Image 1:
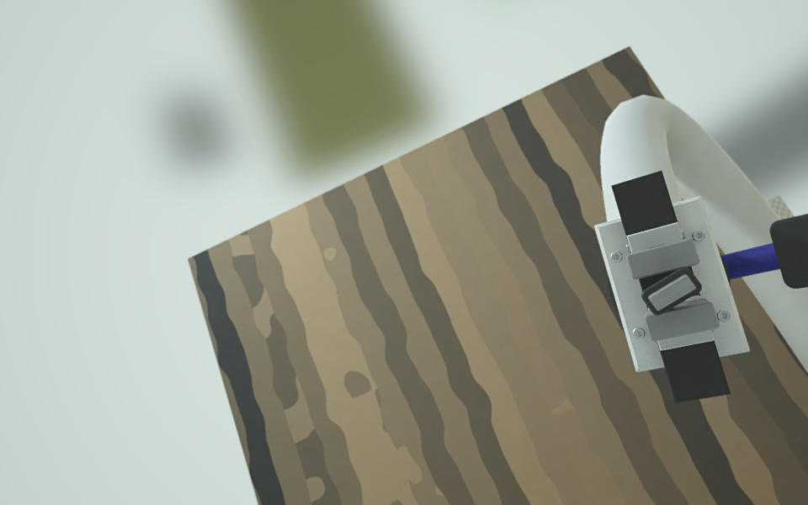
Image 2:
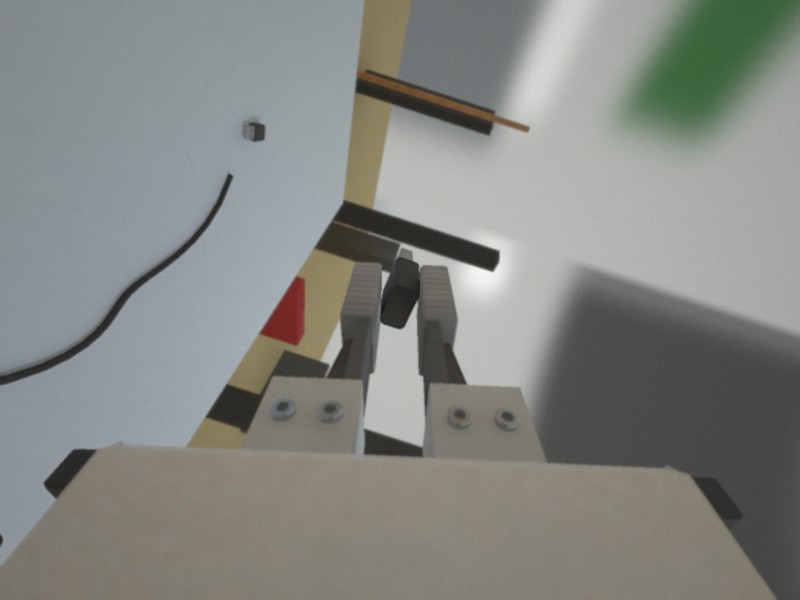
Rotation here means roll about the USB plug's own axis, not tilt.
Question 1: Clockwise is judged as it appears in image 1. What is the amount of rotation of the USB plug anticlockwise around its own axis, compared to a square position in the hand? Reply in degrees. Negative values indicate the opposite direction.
19

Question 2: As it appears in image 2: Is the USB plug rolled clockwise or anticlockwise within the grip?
Clockwise
